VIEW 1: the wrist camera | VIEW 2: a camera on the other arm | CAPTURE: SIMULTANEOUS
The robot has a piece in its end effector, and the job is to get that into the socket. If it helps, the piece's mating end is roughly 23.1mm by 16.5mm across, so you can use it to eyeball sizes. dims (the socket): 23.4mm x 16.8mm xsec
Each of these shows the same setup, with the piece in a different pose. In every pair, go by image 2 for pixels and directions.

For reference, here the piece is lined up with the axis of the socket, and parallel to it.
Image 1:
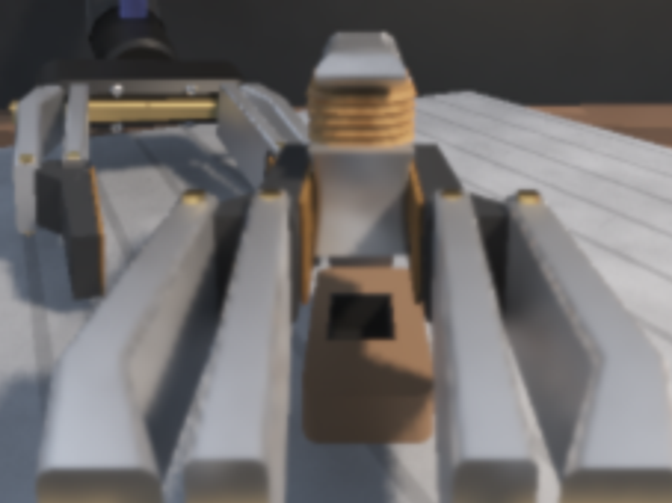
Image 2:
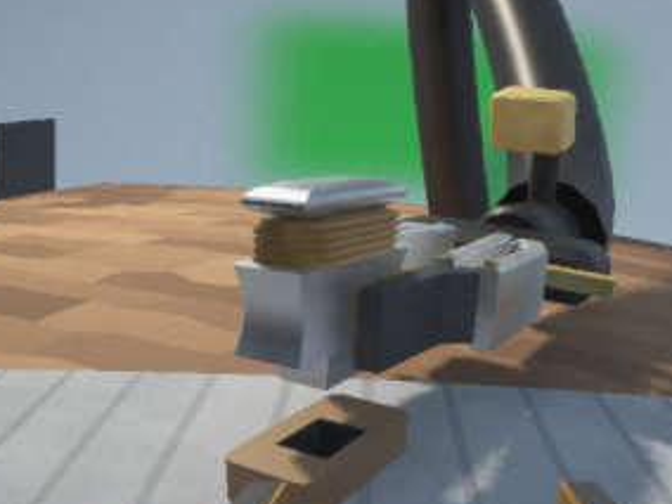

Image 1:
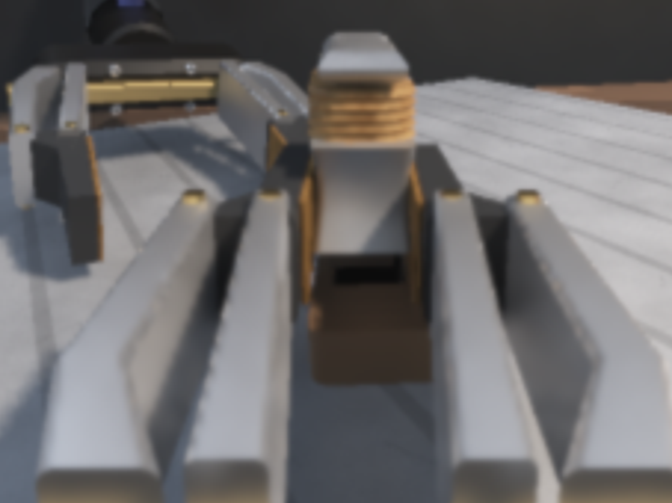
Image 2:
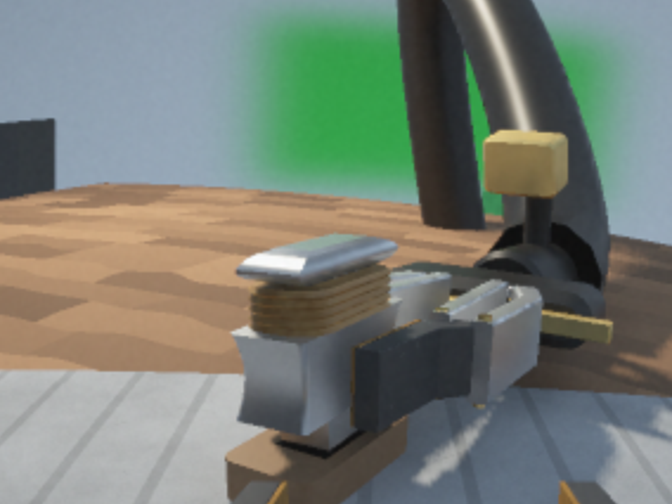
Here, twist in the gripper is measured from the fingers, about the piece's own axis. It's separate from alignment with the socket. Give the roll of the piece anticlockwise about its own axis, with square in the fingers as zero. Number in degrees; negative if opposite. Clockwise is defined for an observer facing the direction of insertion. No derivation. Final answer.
2
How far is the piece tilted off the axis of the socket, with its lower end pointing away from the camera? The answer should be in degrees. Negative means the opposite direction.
-1
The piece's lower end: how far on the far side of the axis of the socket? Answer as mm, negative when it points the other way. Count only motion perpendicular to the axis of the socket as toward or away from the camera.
-3.0
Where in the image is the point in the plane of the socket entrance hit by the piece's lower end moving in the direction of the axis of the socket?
(324, 441)

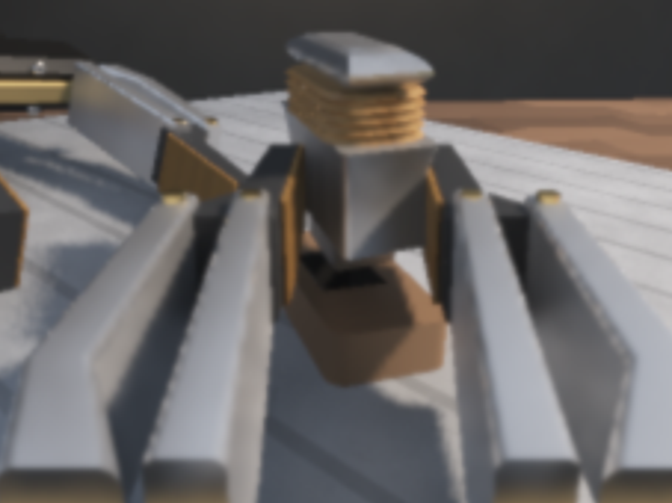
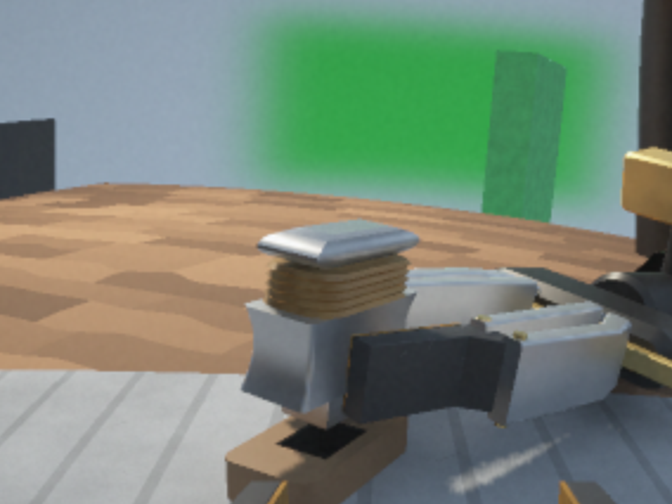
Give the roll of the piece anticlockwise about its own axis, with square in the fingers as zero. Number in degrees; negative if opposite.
20
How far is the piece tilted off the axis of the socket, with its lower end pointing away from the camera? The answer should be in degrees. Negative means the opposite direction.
1
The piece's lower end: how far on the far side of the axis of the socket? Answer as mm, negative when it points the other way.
4.0
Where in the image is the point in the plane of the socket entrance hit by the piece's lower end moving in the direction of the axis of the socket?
(324, 431)

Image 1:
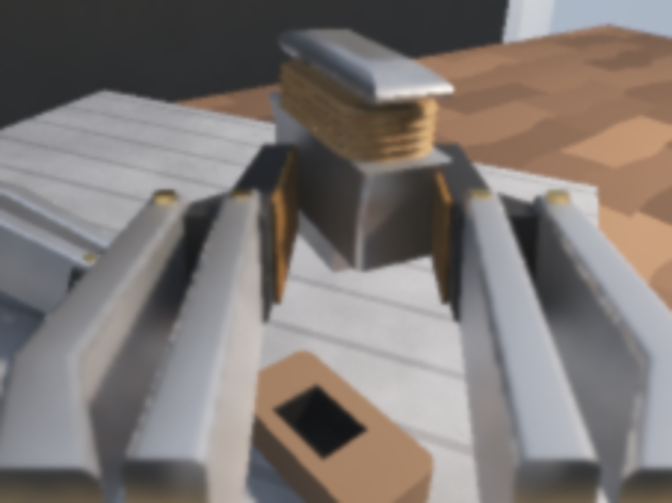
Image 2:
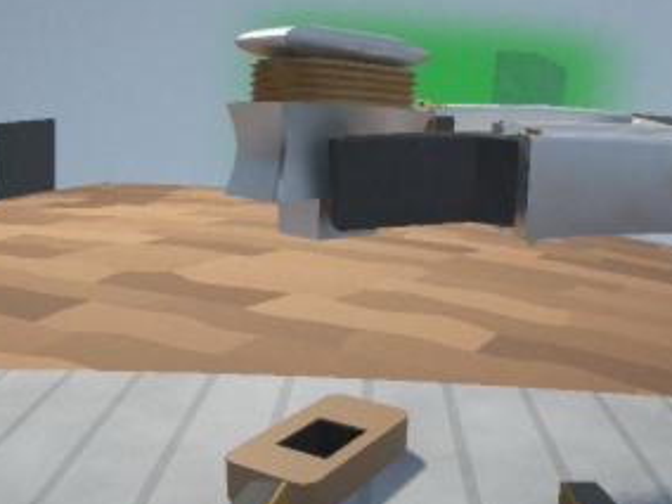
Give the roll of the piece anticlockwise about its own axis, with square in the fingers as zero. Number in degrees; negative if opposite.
29
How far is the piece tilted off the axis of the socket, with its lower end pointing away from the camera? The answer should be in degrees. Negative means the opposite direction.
0
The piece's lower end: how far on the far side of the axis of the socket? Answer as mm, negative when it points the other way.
2.3
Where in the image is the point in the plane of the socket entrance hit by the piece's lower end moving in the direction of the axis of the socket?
(322, 434)

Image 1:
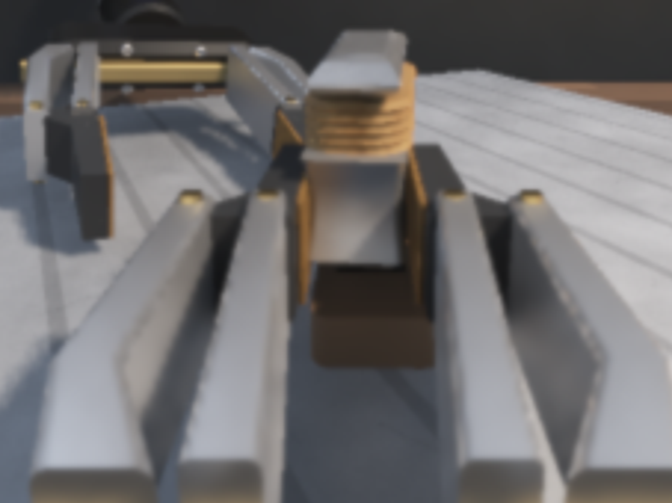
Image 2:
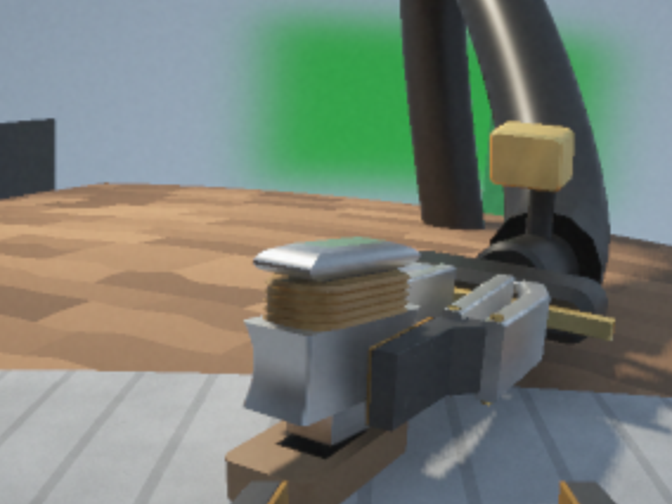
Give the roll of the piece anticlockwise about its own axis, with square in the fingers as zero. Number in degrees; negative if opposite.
-5
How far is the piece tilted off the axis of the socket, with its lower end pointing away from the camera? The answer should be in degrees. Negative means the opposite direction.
-3
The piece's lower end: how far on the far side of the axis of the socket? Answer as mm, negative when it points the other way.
1.3
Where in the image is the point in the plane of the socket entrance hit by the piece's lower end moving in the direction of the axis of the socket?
(331, 435)

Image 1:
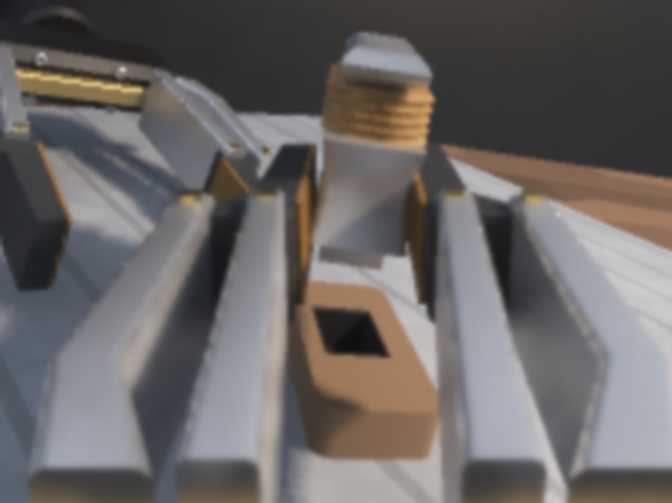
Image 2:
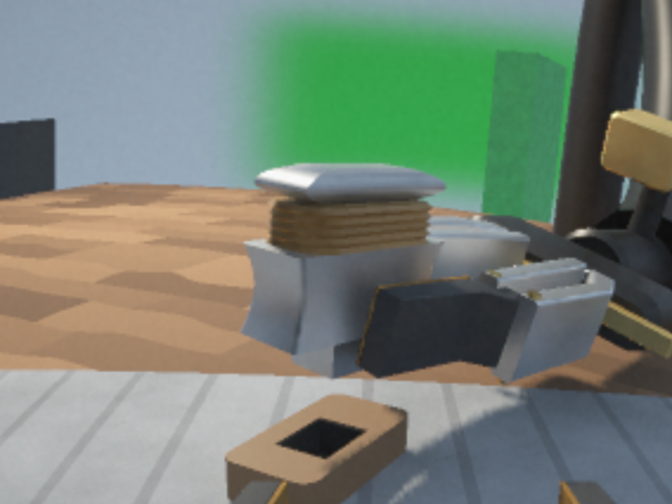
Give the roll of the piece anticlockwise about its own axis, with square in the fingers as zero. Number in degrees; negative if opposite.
0
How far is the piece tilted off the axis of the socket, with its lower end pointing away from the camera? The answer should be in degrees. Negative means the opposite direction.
1
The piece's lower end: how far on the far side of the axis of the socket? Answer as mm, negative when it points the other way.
-2.4
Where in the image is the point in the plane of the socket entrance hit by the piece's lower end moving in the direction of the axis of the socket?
(337, 440)
